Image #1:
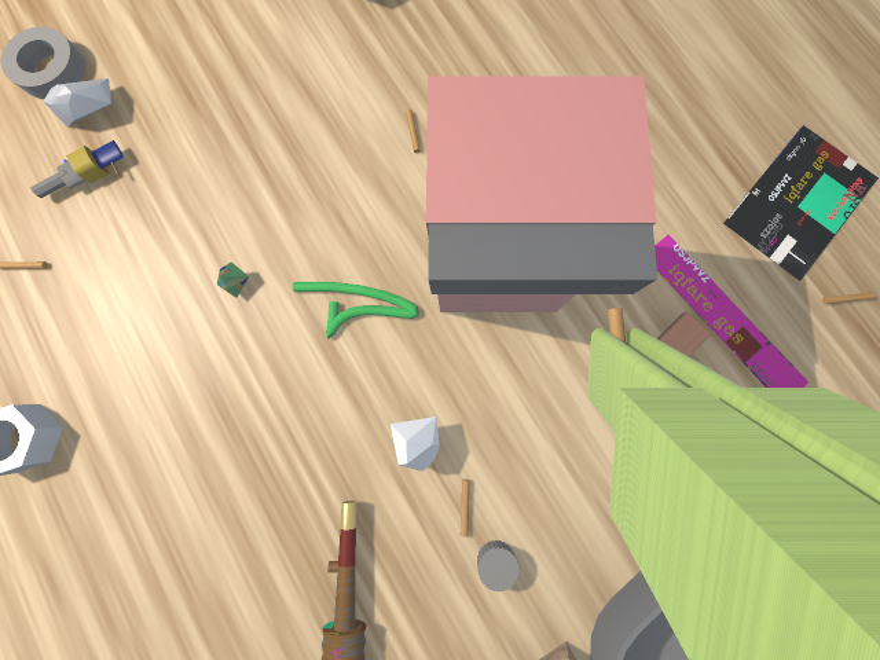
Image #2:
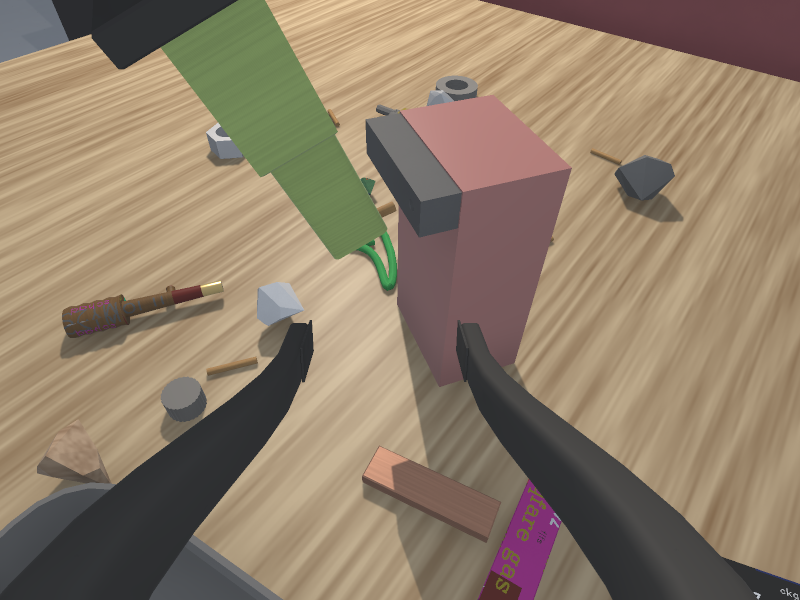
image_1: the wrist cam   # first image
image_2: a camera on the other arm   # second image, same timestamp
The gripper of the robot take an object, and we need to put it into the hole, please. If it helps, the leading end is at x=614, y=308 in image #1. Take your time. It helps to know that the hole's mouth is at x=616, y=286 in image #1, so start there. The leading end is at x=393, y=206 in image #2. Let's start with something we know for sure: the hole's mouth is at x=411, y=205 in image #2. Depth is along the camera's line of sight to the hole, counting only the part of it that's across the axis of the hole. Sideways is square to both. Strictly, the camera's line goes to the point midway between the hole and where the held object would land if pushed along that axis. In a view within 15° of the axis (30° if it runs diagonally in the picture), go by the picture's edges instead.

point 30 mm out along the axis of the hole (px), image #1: x=623, y=387
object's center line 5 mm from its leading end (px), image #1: x=616, y=325
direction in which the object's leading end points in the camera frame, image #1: [-0.10, -0.99, 0.01]
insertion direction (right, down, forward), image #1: [0.00, -0.98, 0.18]
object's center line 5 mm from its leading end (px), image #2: x=382, y=211
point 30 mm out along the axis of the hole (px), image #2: x=337, y=221
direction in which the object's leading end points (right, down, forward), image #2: [0.88, -0.43, 0.19]
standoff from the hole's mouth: 6.9 mm
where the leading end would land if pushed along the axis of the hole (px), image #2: x=410, y=202
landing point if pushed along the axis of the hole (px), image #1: x=613, y=286
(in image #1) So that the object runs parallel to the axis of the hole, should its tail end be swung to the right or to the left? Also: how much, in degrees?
2.2 deg left
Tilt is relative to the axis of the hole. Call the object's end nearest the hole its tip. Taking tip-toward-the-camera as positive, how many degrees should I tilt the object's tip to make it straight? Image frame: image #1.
-11.2 degrees
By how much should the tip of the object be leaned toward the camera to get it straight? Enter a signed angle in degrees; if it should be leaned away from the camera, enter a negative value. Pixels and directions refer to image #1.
-11.2°
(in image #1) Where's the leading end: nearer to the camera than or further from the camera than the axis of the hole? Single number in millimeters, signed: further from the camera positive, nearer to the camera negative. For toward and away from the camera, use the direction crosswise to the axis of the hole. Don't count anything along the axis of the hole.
-0.8
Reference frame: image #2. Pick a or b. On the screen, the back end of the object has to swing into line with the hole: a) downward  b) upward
b
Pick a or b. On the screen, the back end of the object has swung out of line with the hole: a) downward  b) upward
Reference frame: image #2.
a
